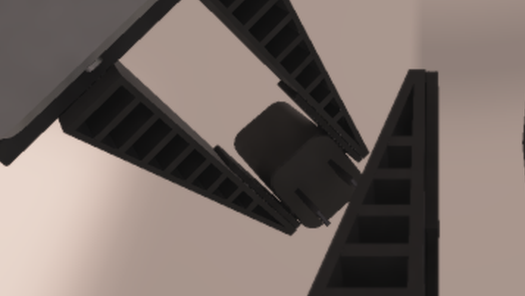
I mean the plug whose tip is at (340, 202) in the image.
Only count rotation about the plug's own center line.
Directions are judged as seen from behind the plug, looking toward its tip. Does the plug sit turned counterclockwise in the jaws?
Yes
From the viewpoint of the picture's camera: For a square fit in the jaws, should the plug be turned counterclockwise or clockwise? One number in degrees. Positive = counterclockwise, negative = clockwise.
5.7
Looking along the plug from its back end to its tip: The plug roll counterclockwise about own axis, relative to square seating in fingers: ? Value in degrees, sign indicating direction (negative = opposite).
5.7
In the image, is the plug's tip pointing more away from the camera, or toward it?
Toward
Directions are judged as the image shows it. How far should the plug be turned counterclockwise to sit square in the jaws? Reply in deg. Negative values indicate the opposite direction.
5.7
